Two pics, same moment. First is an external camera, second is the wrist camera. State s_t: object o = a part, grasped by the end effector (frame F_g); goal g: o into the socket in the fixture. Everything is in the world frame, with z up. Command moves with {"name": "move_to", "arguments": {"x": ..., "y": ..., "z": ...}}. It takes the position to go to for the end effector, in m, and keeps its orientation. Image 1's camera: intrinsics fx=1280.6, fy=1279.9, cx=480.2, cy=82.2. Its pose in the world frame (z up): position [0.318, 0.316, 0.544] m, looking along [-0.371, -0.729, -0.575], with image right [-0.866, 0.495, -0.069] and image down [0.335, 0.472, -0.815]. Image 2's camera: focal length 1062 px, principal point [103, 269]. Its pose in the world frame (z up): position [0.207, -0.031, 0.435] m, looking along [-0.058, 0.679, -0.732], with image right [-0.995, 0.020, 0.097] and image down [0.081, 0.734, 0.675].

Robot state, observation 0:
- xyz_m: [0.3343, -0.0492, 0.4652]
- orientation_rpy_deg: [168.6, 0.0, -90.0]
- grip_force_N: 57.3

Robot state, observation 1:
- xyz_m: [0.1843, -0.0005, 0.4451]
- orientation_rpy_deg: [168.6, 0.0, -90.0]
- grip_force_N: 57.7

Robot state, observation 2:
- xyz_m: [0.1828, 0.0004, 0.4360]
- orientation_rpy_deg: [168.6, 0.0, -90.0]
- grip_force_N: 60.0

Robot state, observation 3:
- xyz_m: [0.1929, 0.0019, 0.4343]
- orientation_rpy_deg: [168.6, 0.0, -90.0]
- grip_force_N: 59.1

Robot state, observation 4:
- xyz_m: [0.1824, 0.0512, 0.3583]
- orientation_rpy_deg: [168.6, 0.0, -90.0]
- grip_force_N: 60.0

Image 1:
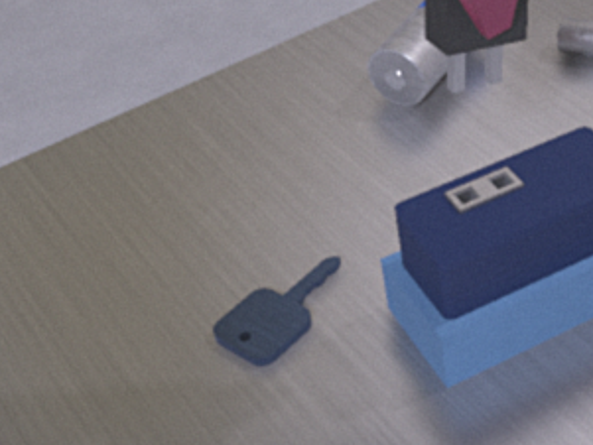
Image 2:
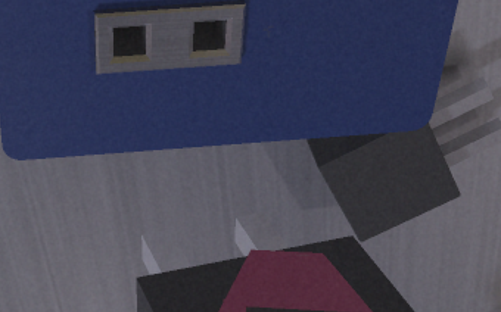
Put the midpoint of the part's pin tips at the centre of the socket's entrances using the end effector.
{"name": "move_to", "arguments": {"x": 0.1806, "y": 0.0480, "z": 0.3178}}
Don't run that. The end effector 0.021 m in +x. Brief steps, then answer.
Now at [0.1824, 0.0512, 0.3583]
Move by [0.0210, 0.0000, 0.0000]
x: 0.1824 + 0.0210 = 0.2034
y: 0.0512 + 0.0000 = 0.0512
z: 0.3583 + 0.0000 = 0.3583
Final answer: {"name": "move_to", "arguments": {"x": 0.2034, "y": 0.0512, "z": 0.3583}}
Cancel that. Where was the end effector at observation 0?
[0.3343, -0.0492, 0.4652]
